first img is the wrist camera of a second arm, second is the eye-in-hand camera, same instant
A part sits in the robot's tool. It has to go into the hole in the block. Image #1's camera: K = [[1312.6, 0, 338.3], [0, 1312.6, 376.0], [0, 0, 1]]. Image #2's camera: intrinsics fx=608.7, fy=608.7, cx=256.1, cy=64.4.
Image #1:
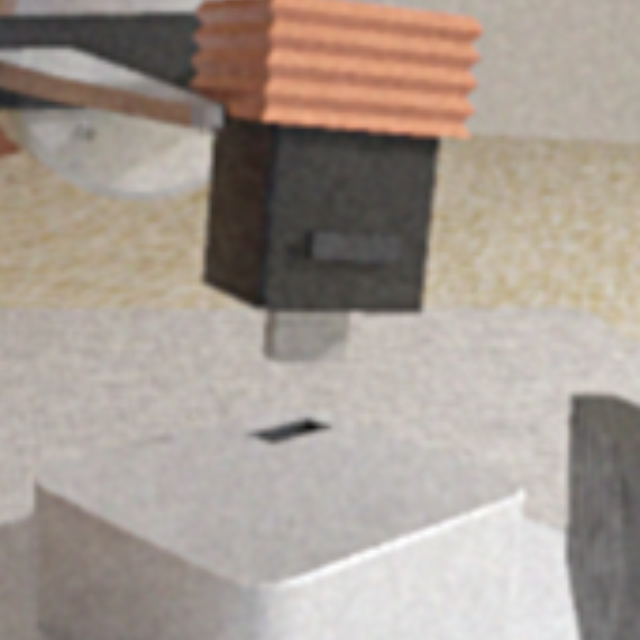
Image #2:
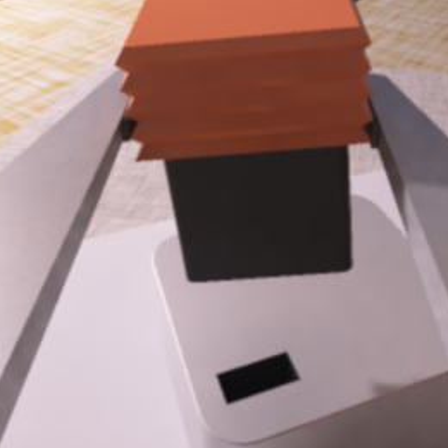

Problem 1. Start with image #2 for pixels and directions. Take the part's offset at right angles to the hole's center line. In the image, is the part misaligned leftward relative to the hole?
No
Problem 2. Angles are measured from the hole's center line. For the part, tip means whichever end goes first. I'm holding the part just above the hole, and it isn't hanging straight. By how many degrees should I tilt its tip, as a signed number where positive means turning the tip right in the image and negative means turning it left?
-5°
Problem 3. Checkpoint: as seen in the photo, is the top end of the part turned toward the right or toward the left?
left
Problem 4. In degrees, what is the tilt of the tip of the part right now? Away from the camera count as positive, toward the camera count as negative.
+3°
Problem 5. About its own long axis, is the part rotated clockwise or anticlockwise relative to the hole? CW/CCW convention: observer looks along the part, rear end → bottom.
clockwise
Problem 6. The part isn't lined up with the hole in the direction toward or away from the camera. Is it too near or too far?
Too far
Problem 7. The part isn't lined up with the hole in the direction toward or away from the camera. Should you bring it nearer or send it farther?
Nearer
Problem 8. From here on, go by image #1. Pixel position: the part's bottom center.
(303, 360)
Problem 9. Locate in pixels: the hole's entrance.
(290, 430)
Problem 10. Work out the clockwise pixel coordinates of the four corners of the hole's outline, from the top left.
(246, 434), (307, 418), (333, 427), (272, 444)
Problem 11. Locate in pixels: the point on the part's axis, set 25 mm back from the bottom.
(315, 231)
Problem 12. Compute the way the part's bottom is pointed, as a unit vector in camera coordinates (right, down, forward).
[-0.09, 0.97, 0.20]
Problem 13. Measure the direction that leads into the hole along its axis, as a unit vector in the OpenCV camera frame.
[-0.04, 0.96, 0.28]
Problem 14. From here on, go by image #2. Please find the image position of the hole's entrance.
(258, 376)
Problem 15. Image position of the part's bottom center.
(272, 264)
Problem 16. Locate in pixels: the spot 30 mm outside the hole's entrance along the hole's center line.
(256, 272)
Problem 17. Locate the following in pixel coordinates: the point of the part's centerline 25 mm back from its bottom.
(262, 176)
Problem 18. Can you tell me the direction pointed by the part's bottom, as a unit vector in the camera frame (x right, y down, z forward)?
[0.09, 0.89, 0.44]
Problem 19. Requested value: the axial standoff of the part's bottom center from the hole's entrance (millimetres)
19
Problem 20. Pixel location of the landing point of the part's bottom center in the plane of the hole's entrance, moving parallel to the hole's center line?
(272, 325)
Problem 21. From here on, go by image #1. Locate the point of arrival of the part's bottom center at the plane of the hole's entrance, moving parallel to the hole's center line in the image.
(301, 454)
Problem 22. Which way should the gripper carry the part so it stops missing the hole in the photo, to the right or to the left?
It should carry it to the left.
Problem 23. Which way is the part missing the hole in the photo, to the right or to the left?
It's missing it to the right.
